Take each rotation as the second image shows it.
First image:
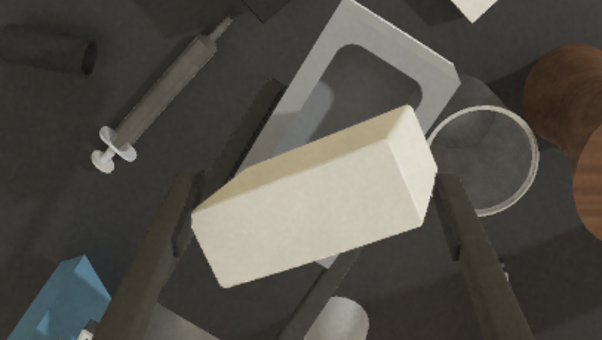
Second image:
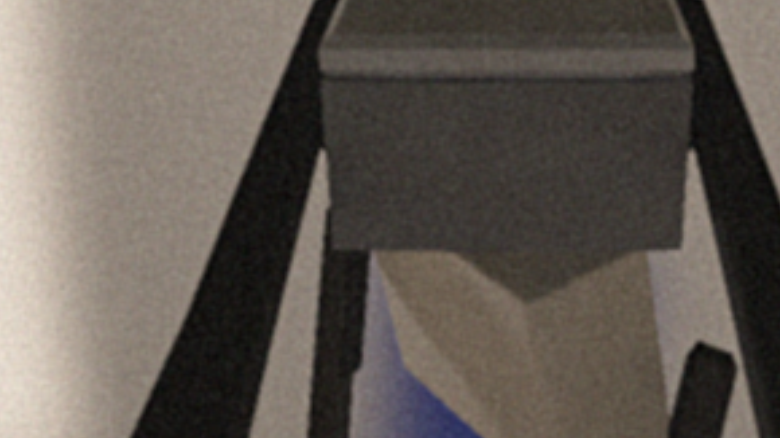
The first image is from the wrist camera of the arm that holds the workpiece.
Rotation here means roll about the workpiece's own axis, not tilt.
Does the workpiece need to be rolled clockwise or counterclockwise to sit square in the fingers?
counterclockwise

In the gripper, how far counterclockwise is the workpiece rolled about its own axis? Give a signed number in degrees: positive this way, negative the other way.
-25

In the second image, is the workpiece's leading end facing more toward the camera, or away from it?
toward
